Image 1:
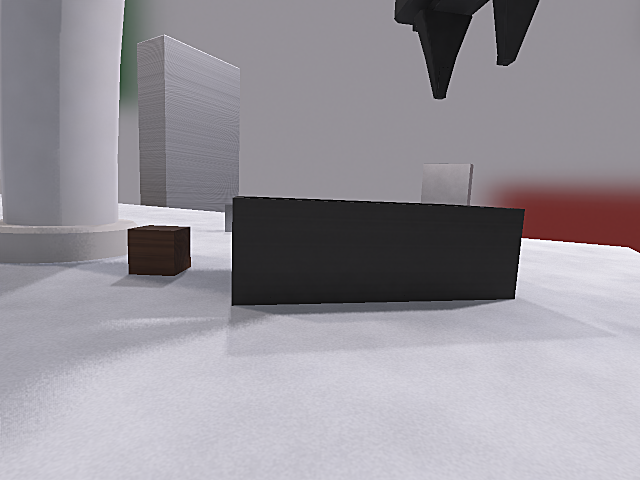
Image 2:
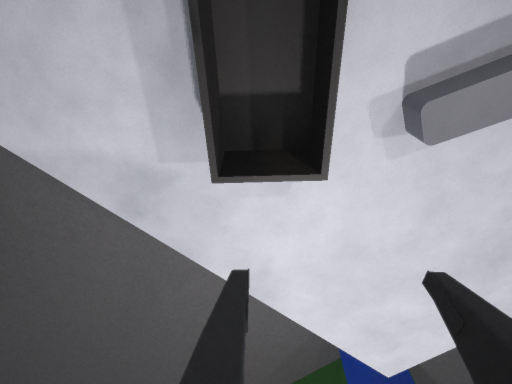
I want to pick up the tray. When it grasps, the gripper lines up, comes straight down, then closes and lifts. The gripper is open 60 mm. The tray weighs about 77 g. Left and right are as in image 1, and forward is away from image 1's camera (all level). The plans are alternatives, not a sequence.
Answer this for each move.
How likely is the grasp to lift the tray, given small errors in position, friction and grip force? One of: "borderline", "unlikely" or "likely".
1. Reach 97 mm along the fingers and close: unlikely
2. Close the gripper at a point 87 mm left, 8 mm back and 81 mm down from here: likely
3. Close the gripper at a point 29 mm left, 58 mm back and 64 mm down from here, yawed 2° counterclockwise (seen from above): unlikely
